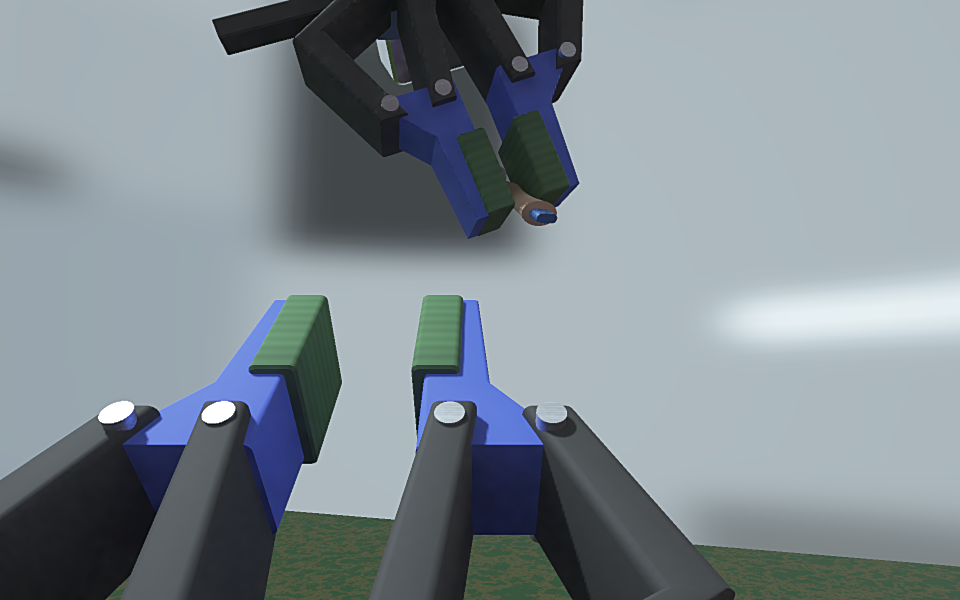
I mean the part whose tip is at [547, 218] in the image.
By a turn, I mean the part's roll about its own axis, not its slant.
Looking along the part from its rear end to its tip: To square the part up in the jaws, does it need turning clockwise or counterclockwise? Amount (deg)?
20.4° clockwise
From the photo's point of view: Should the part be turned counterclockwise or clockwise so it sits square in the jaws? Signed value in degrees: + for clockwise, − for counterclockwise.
-20.4
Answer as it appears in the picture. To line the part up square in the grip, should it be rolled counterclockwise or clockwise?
Counterclockwise
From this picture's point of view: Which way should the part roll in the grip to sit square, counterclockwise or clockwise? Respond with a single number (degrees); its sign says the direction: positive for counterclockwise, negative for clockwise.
20.4
